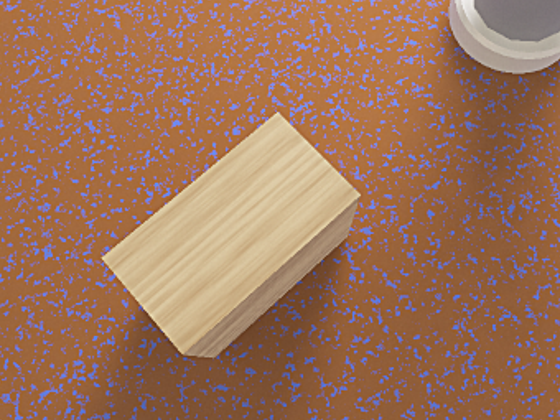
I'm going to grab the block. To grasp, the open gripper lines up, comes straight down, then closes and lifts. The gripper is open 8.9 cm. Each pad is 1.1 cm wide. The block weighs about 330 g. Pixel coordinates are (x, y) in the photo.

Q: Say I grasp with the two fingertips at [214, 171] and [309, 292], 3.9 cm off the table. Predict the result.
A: It's held firmly, and lifts cleanly.
